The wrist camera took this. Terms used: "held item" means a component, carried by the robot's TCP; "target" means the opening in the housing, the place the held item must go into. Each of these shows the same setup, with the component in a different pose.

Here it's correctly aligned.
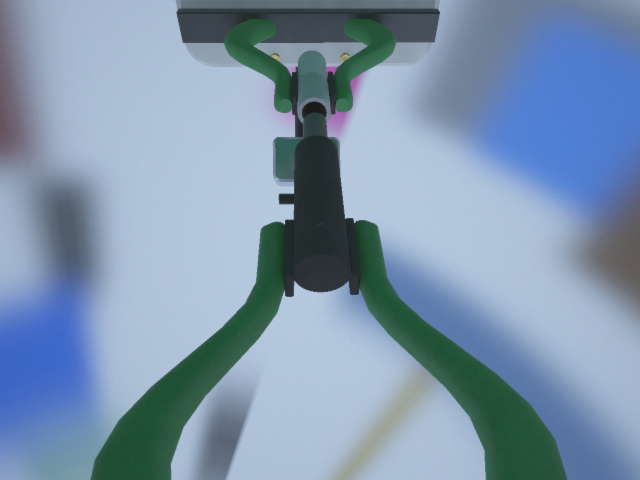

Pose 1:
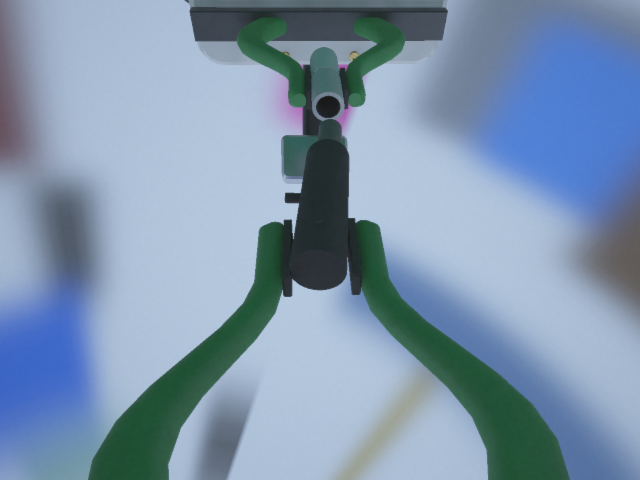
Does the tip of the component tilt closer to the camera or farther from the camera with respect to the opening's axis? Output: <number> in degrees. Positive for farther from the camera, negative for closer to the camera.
3

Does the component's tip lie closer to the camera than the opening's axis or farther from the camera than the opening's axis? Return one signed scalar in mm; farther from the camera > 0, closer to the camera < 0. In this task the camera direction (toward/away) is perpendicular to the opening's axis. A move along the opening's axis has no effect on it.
2.2

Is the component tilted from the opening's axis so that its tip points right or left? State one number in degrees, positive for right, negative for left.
5
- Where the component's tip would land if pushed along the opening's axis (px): [328, 113]
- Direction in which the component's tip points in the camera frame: [0.05, -0.67, 0.74]
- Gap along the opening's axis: 10.2 mm

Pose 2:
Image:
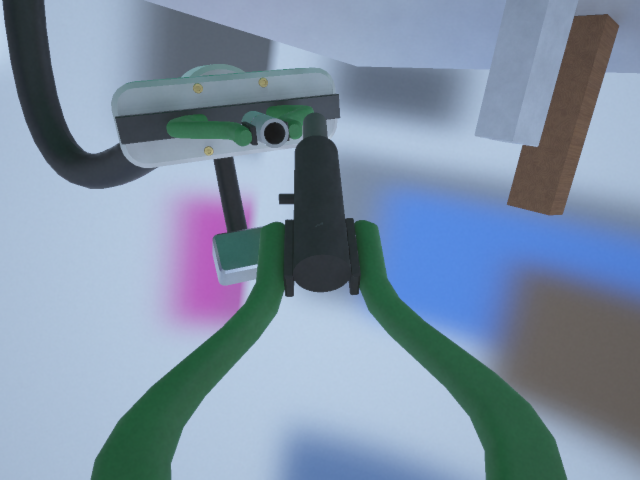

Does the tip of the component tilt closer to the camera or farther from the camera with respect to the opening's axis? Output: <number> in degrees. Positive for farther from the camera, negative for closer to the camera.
7

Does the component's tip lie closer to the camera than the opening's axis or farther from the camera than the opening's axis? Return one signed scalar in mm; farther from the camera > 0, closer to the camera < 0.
3.4

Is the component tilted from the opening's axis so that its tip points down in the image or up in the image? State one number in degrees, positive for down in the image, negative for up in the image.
-29
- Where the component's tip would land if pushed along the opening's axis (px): [290, 115]
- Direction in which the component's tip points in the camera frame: [-0.05, -0.71, 0.70]
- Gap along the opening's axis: 27.0 mm

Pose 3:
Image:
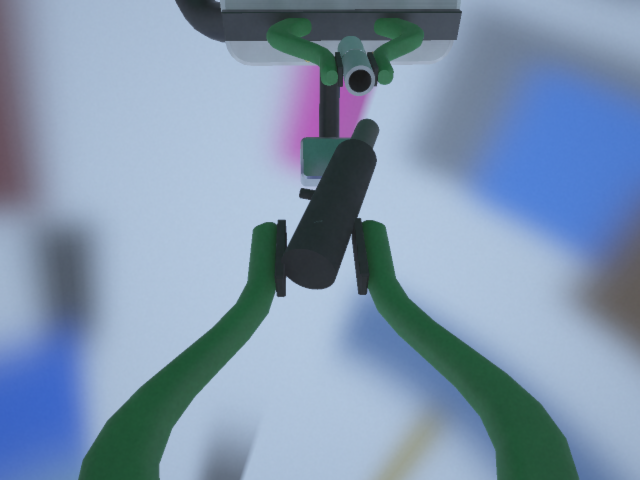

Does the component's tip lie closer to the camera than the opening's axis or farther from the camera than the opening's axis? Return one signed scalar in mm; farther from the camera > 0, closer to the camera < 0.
5.4

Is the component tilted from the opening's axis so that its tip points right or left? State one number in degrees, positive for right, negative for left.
19
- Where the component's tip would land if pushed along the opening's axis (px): [359, 96]
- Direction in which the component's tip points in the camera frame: [0.27, -0.66, 0.70]
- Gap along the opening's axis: 26.1 mm

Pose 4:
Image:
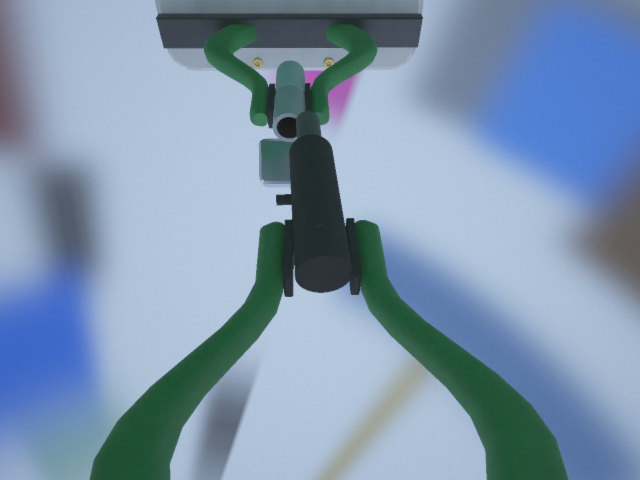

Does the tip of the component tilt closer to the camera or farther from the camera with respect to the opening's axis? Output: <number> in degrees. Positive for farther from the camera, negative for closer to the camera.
1

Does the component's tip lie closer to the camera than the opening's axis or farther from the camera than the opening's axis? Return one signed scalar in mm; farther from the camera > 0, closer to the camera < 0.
-4.4

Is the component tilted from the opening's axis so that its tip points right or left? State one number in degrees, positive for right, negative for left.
-2
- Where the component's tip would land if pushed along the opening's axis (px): [307, 116]
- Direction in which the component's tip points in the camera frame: [-0.09, -0.72, 0.69]
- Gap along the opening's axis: 2.8 mm

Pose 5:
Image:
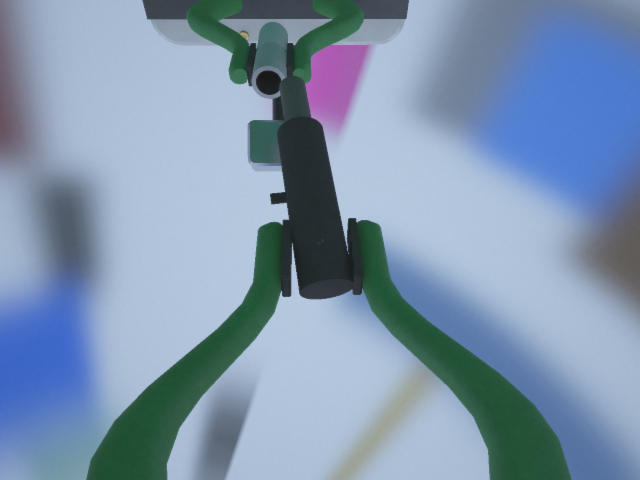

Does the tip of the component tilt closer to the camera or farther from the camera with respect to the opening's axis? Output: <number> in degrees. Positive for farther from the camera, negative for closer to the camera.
-17

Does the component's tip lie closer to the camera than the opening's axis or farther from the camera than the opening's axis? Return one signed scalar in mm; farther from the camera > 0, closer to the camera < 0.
-6.0

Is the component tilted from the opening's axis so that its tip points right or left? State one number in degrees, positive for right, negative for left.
-9
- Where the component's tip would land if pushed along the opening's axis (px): [292, 66]
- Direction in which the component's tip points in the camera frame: [-0.16, -0.89, 0.43]
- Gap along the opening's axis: 12.2 mm

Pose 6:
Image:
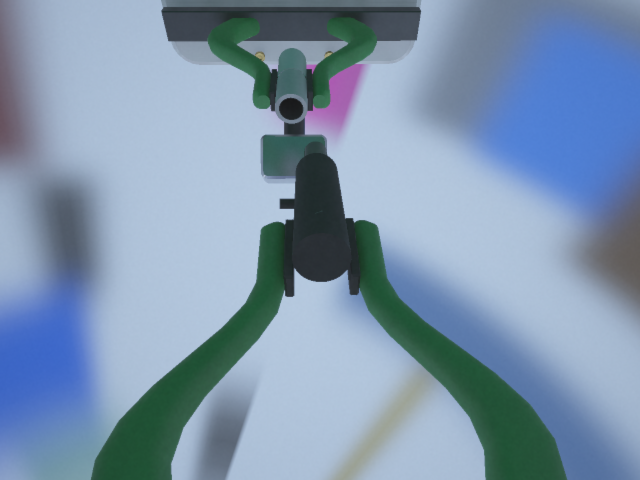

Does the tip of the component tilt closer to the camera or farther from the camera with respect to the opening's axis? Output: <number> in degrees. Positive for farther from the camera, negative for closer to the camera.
13

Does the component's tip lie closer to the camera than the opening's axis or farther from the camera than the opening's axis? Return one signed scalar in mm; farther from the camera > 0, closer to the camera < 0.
9.6

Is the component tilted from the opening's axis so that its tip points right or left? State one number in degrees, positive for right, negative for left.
0
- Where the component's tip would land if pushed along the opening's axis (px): [314, 134]
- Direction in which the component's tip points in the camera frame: [-0.05, -0.53, 0.85]
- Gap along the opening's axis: 10.6 mm

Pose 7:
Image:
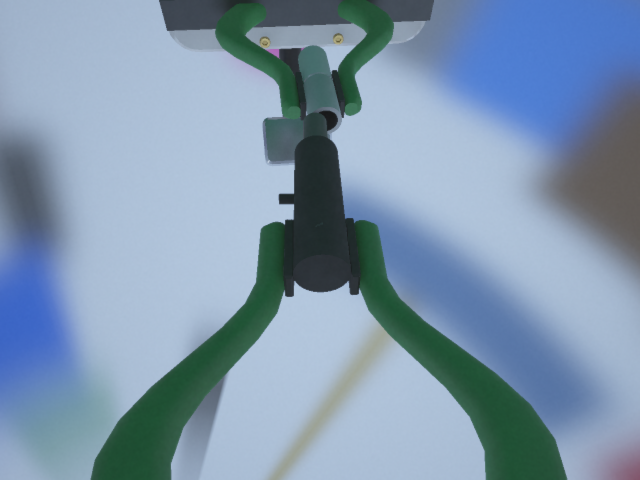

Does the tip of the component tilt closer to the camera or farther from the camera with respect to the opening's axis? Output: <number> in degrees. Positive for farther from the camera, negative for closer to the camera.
8

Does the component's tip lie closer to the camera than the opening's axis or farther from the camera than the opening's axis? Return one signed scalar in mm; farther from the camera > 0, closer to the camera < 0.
-1.6

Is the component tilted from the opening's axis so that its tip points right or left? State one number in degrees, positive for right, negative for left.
4
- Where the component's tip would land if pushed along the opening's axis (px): [314, 119]
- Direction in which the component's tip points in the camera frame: [-0.05, -0.71, 0.70]
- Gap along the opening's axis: 1.7 mm
